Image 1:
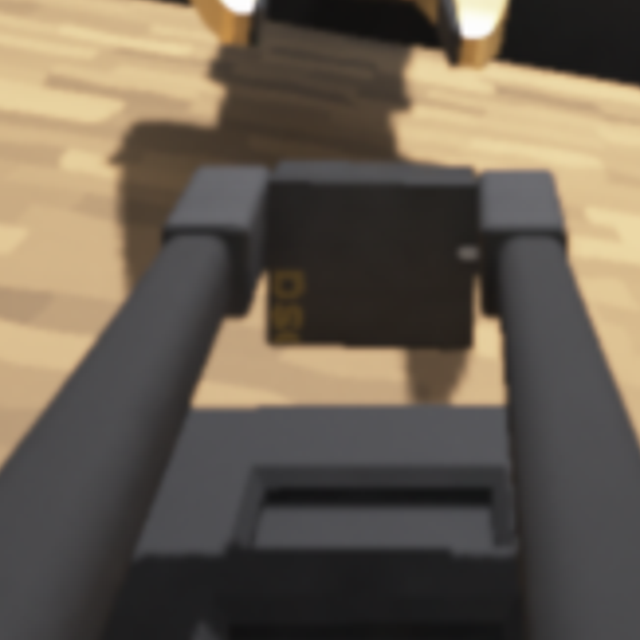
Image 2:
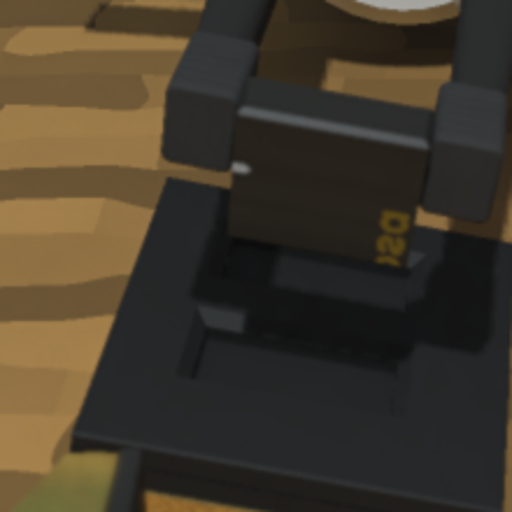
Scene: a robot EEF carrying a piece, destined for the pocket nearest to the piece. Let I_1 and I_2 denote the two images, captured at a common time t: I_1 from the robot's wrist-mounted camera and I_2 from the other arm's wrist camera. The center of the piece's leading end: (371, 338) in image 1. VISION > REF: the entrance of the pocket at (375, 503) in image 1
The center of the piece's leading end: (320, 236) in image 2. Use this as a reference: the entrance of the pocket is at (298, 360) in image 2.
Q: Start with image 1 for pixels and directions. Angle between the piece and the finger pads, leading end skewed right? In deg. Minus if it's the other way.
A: -1
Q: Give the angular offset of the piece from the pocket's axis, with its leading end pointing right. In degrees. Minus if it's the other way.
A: -1
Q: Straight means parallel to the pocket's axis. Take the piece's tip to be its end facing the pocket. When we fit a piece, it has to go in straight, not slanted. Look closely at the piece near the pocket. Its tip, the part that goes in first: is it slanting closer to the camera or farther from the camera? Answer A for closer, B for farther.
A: A
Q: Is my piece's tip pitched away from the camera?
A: No.
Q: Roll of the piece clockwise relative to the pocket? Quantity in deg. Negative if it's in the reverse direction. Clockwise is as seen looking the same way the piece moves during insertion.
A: +1
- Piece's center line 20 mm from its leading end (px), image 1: (374, 174)
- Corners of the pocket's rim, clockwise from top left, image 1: (263, 474), (492, 473), (497, 536), (247, 537)
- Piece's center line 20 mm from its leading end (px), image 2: (337, 112)
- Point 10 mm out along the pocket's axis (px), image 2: (307, 306)
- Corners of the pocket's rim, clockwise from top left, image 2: (207, 315), (400, 352), (393, 407), (191, 369)
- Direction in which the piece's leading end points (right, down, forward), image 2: [-0.13, 0.64, 0.75]
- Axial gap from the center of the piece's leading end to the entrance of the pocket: 22 mm
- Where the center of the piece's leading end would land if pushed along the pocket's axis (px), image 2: (300, 360)
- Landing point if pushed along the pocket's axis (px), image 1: (372, 504)
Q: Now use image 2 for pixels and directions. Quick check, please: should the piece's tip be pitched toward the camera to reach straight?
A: Yes
